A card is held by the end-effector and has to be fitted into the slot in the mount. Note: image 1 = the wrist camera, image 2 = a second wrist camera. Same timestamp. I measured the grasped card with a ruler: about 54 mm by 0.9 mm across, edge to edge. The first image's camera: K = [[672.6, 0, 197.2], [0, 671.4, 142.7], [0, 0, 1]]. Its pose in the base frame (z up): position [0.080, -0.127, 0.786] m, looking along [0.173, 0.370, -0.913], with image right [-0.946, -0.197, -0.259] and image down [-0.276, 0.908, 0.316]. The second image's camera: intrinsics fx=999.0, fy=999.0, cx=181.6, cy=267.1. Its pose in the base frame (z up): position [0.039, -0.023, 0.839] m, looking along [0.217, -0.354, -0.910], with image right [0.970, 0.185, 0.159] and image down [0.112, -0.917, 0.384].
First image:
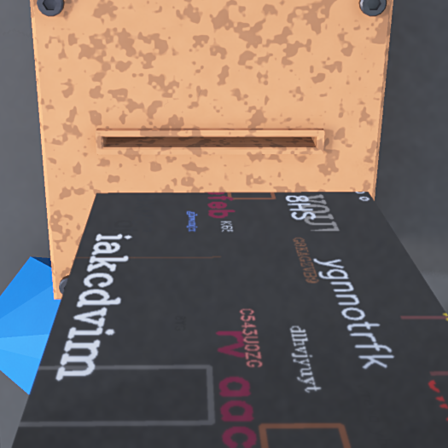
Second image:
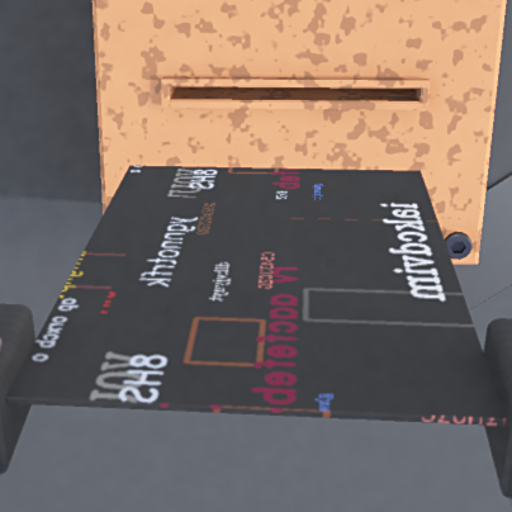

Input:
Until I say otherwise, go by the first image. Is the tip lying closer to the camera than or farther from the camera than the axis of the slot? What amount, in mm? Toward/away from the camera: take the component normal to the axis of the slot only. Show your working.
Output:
The first image: tip at (232, 193), slot at (209, 142)
The second image: tip at (272, 169), slot at (293, 94)
Let g be the gap along the axis, d the offset away from the first image's camera, and s the offset to the right in the first image
s ≈ 4.1 mm
In the first image it looks 10.5 mm out along the axis: 0.33 g + 0.94 d - 0.03 s = 10.5
In the second image it looks 13.8 mm out along the axis: 0.23 g - 0.97 d + 0.07 s = 13.8
Solving: g = 42.9 mm, d = -3.8 mm
Answer: 3.8 mm closer

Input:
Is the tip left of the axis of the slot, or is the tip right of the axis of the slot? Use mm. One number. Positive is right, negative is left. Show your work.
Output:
Tip at (232, 193), slot at (209, 142)
Gap along the axis ≈ 43.3 mm
Pushed straight in, it lands at (224, 127)
Its miss has a component of 15.6 px right
Scale that way ≈ 3.84 px/mm
Offset = 15.6 / 3.84 = 4.1 mm
Answer: 4.1

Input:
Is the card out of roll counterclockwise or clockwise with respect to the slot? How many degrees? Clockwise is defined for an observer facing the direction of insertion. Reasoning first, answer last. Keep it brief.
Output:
Across its tip, its midline runs from (103, 194) to (361, 193)
Matched to the slot, that would run from (103, 194) to (361, 193)
So it's rolled about 0°
Answer: 0°

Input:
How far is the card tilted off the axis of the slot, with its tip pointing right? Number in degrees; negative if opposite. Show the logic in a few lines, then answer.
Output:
Tip at (232, 193)
50 mm back along its center line: (256, 347)
If it were straight, that would be at (252, 348)
The difference has a component of 4.0 px right
At about 7.78 px/mm, that's 4.0 / 7.78 = 0.5 mm
Its rear end leans asin(0.5 / 50) = 1° that way, so its tip points left
Answer: -1
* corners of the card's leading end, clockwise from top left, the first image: (103, 192), (361, 191), (360, 195), (103, 196)
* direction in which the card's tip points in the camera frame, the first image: [-0.01, -0.32, 0.95]
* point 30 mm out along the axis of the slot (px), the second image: (293, 129)
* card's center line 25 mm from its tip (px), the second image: (268, 216)
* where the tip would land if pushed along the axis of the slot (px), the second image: (276, 112)

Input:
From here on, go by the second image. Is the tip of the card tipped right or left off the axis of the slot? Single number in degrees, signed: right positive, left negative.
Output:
1

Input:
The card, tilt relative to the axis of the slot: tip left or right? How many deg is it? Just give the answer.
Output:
1° right
